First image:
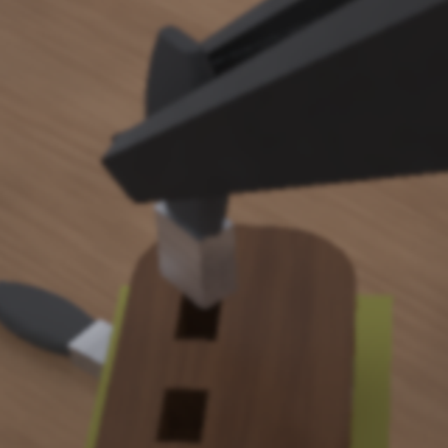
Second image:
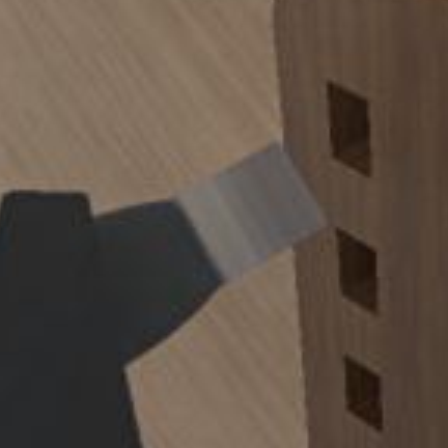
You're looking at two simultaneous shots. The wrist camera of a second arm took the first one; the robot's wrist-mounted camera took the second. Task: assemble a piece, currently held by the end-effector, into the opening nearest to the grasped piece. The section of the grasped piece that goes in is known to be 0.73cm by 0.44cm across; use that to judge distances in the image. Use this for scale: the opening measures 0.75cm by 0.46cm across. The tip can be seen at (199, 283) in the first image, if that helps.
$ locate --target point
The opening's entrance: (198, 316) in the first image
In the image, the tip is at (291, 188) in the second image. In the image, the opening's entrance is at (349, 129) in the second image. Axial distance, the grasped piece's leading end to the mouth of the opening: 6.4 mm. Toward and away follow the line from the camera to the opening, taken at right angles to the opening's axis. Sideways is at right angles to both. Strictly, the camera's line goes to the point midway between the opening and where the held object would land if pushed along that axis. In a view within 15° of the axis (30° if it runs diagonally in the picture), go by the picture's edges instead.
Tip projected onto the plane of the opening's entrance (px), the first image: (202, 327)
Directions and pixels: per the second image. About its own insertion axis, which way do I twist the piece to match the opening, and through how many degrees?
Clockwise, through 44 degrees.
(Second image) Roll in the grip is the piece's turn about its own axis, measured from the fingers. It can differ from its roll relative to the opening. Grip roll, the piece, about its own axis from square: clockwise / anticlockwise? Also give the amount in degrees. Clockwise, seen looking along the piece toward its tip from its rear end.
Clockwise, 32 deg
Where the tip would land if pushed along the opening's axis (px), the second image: (355, 150)
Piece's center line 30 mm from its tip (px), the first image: (180, 40)
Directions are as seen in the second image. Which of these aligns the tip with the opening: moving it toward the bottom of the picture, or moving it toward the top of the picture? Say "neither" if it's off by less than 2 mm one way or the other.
neither
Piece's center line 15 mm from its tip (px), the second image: (122, 281)
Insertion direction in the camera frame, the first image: [-0.09, 0.73, 0.68]
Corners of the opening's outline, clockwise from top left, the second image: (325, 78), (368, 100), (372, 180), (331, 157)
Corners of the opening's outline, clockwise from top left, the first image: (181, 292), (223, 293), (216, 341), (173, 339)
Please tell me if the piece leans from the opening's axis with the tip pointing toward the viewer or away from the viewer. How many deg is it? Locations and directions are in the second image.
0 deg
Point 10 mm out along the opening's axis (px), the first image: (194, 246)
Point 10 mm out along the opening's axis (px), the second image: (247, 189)
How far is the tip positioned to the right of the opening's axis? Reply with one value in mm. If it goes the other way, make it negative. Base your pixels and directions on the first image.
0.3
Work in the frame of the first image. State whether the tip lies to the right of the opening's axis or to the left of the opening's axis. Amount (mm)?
Right, 0.3 mm
